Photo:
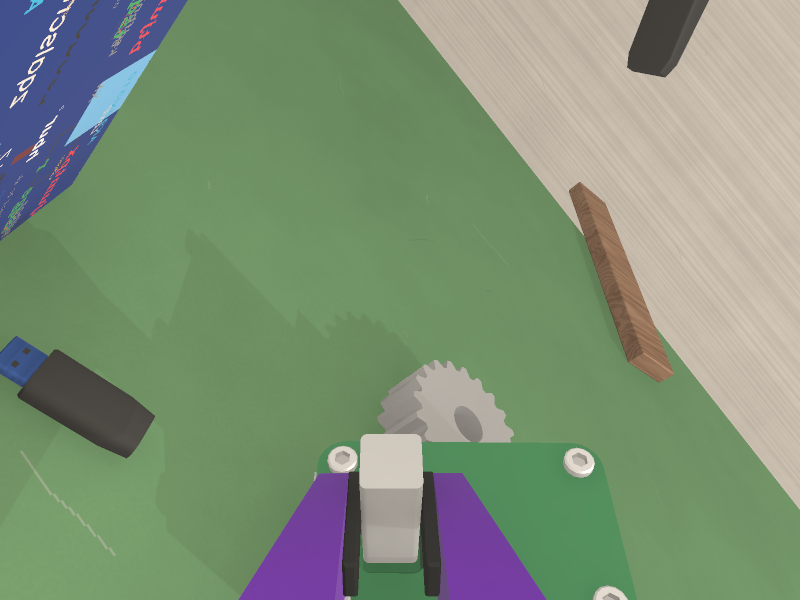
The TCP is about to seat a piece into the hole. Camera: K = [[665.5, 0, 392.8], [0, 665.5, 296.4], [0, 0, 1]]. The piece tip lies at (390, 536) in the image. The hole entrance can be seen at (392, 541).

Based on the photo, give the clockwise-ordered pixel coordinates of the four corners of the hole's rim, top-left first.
(362, 513), (421, 513), (423, 572), (360, 571)

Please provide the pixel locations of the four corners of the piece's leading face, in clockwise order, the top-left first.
(364, 512), (416, 512), (417, 563), (363, 563)

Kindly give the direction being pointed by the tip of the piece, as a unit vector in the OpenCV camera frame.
[-0.01, 0.72, 0.70]

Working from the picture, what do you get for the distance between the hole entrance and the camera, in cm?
14.1 cm

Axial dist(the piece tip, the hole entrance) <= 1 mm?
Yes

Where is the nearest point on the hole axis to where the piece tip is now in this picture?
(392, 541)

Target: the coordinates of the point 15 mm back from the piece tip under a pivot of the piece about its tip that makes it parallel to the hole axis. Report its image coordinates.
(390, 499)

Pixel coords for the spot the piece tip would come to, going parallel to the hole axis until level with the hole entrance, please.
(390, 537)

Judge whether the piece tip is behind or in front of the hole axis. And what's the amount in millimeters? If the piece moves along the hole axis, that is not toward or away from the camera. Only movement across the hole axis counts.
Behind, 0.9 mm

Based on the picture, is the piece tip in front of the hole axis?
No
